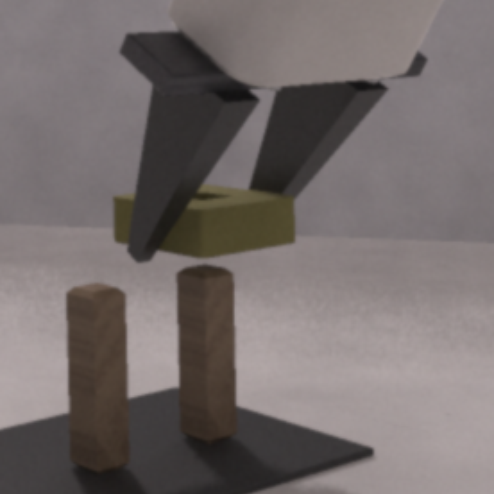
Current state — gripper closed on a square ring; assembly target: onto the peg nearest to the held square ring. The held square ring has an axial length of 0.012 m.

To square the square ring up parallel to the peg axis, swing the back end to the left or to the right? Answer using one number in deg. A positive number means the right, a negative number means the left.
0
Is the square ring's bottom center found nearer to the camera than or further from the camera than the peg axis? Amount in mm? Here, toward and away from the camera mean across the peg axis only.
Unclear from this view: probably between 7.0 mm nearer and 4.0 mm further. I'd look again from closer, or from another side.
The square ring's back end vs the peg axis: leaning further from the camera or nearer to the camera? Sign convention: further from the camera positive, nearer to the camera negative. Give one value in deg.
0
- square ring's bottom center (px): (203,242)
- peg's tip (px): (204,267)
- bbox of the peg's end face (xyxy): [184, 263, 225, 271]
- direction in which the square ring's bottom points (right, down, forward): [0.03, 1.00, 0.03]
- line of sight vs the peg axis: 79°
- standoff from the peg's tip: 6.6 mm
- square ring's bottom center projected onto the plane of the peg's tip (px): (204,267)
